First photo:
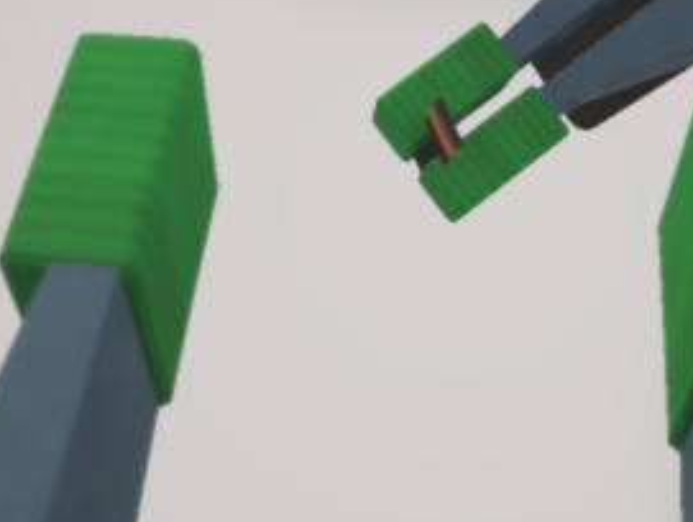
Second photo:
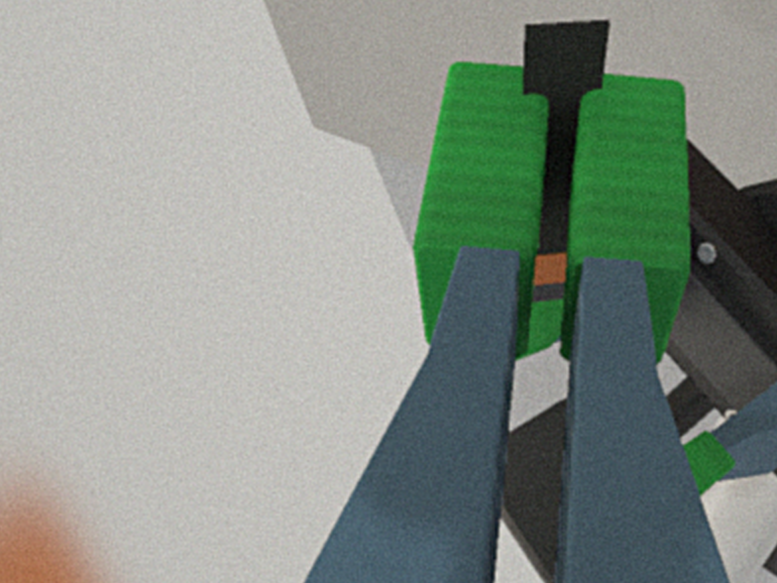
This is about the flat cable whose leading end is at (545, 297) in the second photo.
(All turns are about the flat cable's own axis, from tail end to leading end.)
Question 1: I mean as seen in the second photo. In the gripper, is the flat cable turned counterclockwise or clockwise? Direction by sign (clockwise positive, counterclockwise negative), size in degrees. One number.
-13
